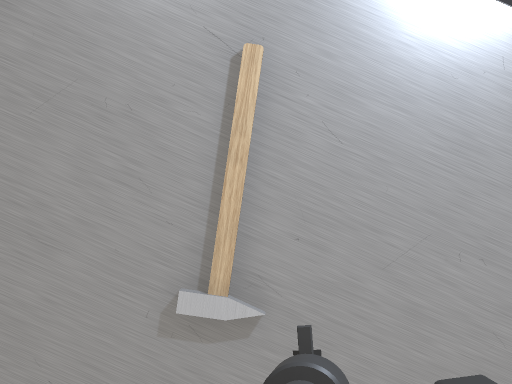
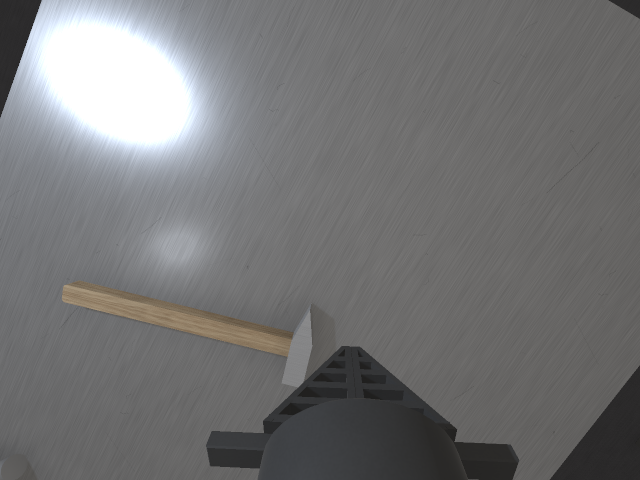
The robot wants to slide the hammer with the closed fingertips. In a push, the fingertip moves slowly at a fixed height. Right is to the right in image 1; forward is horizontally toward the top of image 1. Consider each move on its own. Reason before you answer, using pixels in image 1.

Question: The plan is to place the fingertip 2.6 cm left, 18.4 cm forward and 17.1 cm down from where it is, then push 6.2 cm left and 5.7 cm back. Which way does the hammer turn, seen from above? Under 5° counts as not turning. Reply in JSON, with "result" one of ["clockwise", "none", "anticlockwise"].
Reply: Center of mass: [217, 283]
Path: [280, 159] to [218, 215]
Looking along the push, its line passes 4.9 cm right of the center of mass.
Pushing on the right turns it counterclockwise.
Answer: {"result": "anticlockwise"}

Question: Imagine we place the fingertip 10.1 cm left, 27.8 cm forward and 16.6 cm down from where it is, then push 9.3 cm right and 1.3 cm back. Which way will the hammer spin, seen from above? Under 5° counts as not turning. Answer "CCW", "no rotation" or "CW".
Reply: Center of mass: [217, 283]
Path: [205, 65] to [297, 78]
Looking along the push, its line passes 21.6 cm left of the center of mass.
Pushing on the left turns it clockwise.
Answer: CW

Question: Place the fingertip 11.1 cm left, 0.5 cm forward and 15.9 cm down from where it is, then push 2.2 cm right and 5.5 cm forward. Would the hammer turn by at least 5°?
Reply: Center of mass: [217, 283]
Path: [195, 338] to [217, 283]
Looking along the push, its line passes 0.1 cm right of the center of mass.
That leaves almost no lever to turn it.
Answer: No.

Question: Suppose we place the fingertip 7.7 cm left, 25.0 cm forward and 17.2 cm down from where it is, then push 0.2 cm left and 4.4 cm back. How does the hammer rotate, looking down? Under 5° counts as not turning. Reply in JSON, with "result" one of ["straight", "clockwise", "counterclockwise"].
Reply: Center of mass: [217, 283]
Path: [229, 93] to [227, 137]
Looking along the push, its line passes 0.4 cm left of the center of mass.
That leaves almost no lever to turn it.
Answer: {"result": "straight"}

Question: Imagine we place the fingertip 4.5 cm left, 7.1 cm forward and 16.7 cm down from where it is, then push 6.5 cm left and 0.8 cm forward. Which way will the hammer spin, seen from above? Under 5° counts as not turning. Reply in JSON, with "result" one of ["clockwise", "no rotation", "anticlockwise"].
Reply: Center of mass: [217, 283]
Path: [261, 271] to [196, 263]
Looking along the push, its line passes 1.8 cm right of the center of mass.
Pushing on the right turns it counterclockwise.
Answer: {"result": "anticlockwise"}
